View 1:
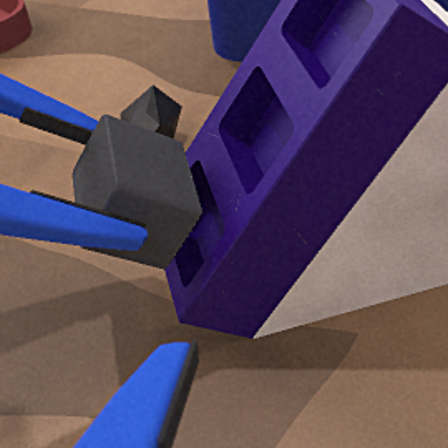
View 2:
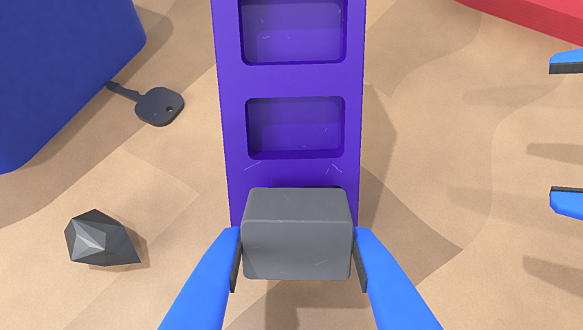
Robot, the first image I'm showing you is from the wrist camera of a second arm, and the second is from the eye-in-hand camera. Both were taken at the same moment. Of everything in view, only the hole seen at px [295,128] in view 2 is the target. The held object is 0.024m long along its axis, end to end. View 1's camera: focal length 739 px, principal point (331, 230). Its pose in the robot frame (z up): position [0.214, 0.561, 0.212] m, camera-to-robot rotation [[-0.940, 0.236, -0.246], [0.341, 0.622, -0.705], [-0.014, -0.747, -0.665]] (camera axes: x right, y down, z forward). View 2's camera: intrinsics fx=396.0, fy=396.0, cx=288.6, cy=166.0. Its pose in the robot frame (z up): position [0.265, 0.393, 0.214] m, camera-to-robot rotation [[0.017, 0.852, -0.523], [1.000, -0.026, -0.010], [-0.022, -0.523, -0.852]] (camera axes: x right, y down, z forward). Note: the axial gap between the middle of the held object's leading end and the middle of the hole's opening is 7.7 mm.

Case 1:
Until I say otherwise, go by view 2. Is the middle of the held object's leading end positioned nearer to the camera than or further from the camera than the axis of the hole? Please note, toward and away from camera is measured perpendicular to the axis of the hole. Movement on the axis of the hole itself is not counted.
Further
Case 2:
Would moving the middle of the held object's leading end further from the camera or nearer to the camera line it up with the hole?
Nearer
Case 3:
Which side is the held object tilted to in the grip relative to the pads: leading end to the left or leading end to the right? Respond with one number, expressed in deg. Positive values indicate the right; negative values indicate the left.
+1.5
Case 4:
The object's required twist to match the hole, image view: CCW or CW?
CCW
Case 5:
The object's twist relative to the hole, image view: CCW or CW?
CW
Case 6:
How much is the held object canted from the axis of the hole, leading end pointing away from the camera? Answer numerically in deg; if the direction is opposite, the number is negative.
-1.5
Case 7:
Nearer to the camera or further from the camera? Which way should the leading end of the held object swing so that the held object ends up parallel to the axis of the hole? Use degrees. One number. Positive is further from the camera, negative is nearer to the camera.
+1.5
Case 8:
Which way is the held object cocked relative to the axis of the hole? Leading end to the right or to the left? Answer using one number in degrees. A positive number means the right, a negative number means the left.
+1.5
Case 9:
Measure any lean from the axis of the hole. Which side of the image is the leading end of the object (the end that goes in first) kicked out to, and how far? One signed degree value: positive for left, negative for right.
-1.5°
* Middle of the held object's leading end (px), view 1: (173, 203)
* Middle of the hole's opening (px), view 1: (253, 127)
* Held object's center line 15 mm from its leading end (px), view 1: (123, 188)
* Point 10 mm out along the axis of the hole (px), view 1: (222, 114)
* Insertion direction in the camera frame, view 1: [0.75, 0.27, 0.60]
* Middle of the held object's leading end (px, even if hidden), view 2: (297, 214)
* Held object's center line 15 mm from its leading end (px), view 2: (296, 236)
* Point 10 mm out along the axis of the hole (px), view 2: (295, 136)
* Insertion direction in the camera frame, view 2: [0.00, -0.36, 0.93]
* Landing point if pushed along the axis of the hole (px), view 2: (296, 205)
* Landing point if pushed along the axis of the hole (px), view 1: (197, 211)
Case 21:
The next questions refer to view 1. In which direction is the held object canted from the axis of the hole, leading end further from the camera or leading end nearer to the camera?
Nearer
